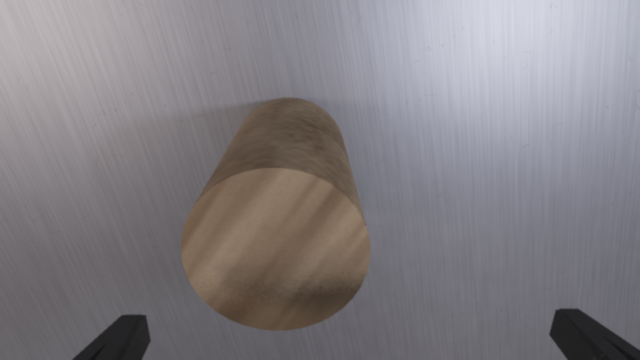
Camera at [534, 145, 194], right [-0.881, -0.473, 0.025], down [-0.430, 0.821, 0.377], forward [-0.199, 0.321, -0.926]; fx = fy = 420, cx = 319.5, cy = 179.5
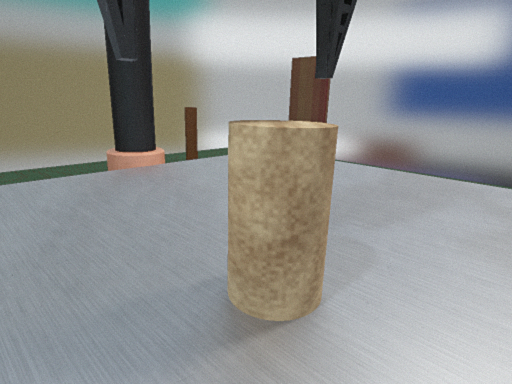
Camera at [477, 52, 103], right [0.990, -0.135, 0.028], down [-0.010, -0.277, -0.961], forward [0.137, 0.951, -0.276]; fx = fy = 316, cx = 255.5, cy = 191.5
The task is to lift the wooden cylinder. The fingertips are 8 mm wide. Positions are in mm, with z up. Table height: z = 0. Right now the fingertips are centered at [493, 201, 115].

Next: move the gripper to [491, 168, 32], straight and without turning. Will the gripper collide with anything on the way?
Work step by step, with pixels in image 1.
Path of the gripper's tip: [352, 324] to [377, 119]
Height above the table: 115 mm to 32 mm
After 25 mm, a finger hits the wooden cylinder at [189, 256].
Answer: Yes.

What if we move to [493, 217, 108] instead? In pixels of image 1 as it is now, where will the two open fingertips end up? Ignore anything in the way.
[137, 352] and [496, 346]

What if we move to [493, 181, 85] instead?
[210, 202] and [540, 200]

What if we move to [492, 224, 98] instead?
[142, 342] and [470, 337]

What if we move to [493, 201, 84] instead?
[185, 254] and [496, 251]

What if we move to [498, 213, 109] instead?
[118, 336] and [488, 331]
